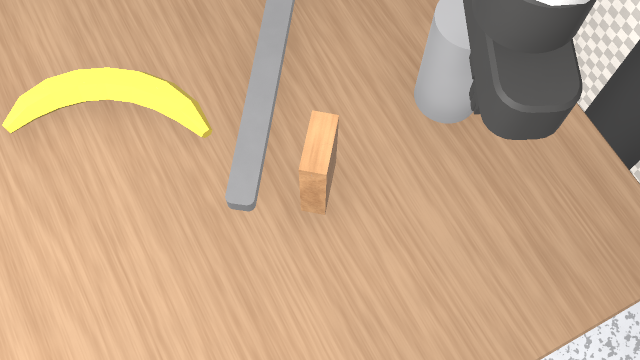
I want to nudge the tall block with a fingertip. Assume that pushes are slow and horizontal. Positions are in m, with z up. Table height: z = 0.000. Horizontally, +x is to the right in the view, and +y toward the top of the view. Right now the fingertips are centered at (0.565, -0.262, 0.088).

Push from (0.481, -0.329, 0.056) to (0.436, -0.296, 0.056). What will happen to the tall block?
It starts to tip over.
